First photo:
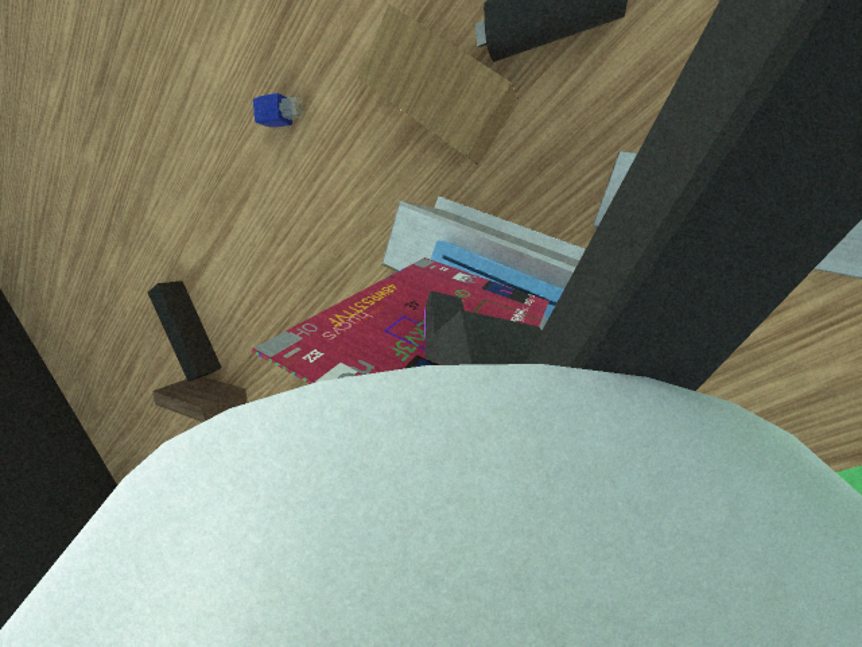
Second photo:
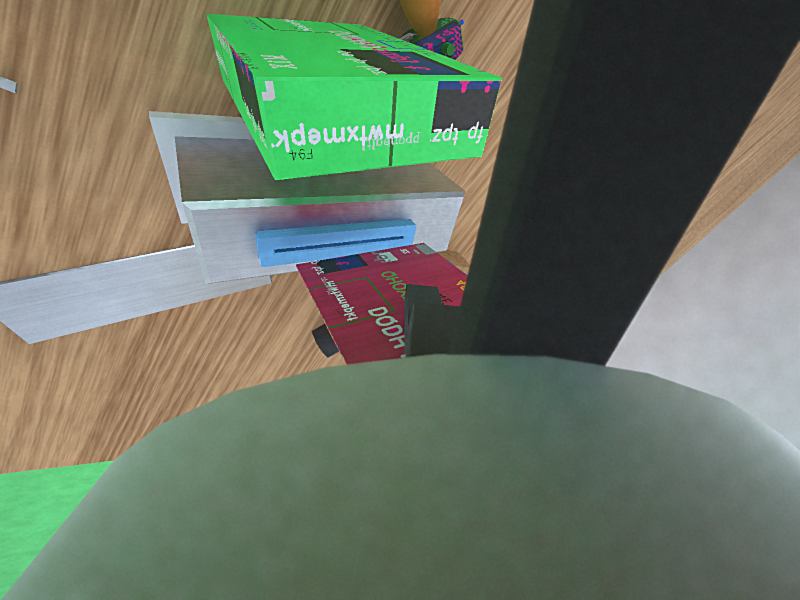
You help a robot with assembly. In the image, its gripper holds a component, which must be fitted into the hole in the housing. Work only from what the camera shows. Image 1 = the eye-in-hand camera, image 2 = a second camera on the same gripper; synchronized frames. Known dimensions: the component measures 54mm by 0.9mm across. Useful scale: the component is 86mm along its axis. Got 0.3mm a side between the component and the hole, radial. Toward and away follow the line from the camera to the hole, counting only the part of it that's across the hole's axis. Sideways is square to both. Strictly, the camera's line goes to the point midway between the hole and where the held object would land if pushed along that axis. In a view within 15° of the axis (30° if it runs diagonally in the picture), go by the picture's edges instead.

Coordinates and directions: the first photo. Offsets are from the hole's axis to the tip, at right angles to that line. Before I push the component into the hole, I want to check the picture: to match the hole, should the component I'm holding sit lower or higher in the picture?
lower
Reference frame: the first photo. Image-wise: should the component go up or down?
Down
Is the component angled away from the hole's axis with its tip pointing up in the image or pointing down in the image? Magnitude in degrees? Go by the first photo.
10.8 degrees up
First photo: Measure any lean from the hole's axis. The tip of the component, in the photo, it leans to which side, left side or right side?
right
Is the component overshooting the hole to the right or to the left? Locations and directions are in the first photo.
left
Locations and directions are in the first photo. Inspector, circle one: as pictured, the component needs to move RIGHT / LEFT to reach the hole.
Right
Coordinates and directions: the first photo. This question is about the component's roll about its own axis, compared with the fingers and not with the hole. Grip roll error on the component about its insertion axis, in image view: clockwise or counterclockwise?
counterclockwise
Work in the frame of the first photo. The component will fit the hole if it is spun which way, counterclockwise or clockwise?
clockwise
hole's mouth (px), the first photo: (498, 281)
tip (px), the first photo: (482, 278)
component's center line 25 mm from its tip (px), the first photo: (461, 299)
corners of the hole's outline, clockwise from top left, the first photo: (445, 256), (561, 305), (559, 308), (443, 259)
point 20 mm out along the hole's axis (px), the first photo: (487, 286)
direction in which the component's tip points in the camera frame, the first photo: [0.45, -0.39, 0.81]
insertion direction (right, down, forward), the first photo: [0.42, -0.21, 0.88]
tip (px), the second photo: (364, 253)
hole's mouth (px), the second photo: (345, 244)
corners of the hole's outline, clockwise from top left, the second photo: (277, 250), (402, 236), (402, 239), (277, 253)
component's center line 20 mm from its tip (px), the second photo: (385, 275)
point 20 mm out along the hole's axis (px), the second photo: (364, 273)
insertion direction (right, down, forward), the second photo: [-0.46, -0.66, 0.59]
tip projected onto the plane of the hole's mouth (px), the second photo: (357, 242)
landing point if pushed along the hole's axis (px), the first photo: (487, 276)
